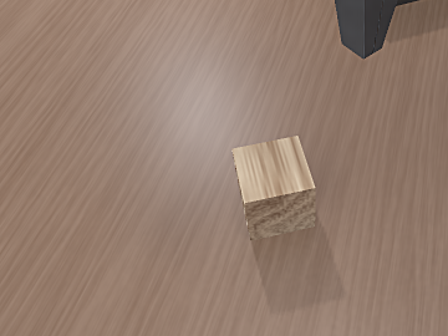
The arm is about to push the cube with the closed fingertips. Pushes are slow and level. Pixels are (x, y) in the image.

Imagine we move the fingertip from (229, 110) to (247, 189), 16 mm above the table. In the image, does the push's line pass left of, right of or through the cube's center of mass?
Left of it

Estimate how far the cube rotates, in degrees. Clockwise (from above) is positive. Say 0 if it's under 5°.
-35
